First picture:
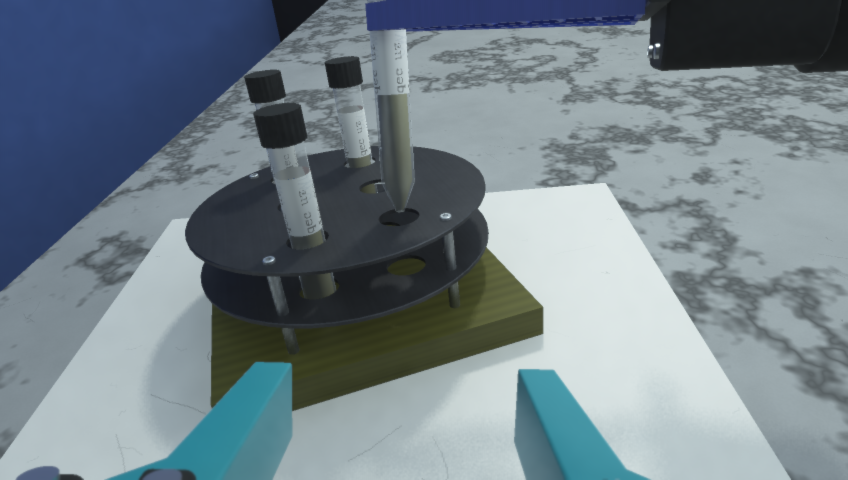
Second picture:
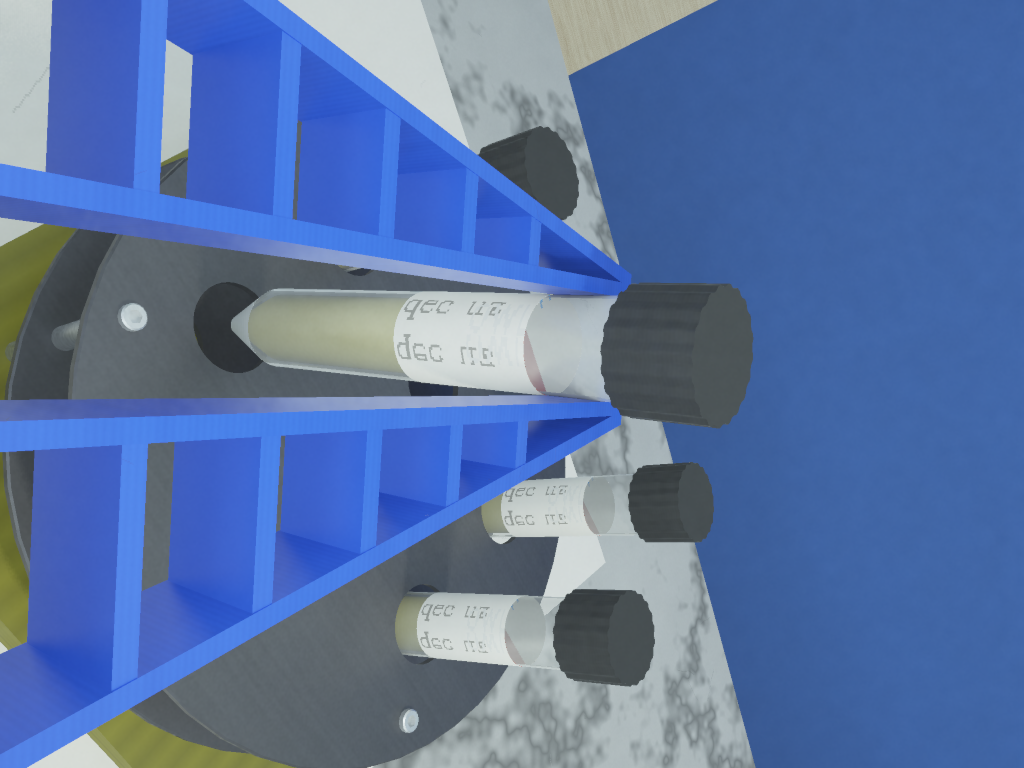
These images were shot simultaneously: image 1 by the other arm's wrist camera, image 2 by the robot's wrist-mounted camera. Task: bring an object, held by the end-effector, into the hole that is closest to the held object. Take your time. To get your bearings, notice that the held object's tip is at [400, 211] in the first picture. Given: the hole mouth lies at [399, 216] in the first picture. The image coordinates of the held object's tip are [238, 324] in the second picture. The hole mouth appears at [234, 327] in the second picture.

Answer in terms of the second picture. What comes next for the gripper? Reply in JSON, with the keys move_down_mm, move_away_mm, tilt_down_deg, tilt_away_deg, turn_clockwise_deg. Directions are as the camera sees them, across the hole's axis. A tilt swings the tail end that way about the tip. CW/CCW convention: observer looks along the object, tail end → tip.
{"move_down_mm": 0.3, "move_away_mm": 0.9, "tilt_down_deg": -11, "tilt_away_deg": 3, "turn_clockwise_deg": 0}
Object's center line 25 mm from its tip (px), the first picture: [396, 154]
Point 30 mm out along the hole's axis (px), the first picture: [389, 152]
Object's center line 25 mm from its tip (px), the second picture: [322, 330]
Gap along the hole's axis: 3 mm
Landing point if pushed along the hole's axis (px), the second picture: [230, 327]
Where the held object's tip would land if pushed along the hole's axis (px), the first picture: [401, 216]
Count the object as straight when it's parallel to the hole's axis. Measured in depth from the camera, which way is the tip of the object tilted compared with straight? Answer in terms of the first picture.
Toward the camera
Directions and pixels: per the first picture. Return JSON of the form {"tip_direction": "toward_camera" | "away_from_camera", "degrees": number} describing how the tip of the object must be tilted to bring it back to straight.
{"tip_direction": "away_from_camera", "degrees": 10}
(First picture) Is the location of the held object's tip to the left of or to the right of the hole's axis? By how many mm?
1 mm right
